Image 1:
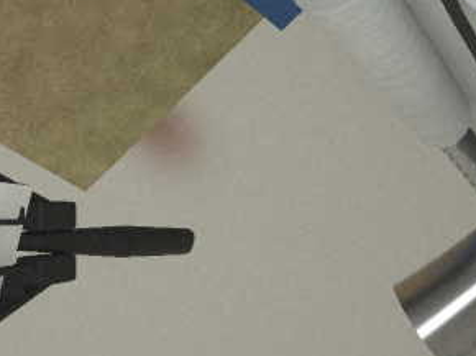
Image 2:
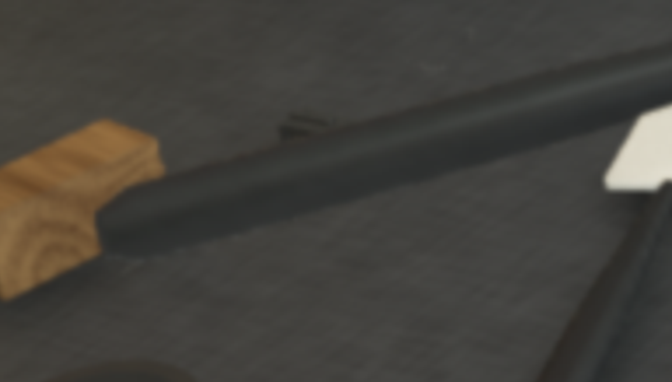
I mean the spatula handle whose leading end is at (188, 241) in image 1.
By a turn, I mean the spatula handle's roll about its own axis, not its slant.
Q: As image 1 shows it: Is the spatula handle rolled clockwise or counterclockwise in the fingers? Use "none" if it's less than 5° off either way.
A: Clockwise
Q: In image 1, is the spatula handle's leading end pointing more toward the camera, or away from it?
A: Away
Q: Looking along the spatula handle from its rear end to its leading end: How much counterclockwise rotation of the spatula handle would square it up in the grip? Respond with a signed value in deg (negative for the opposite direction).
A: 16
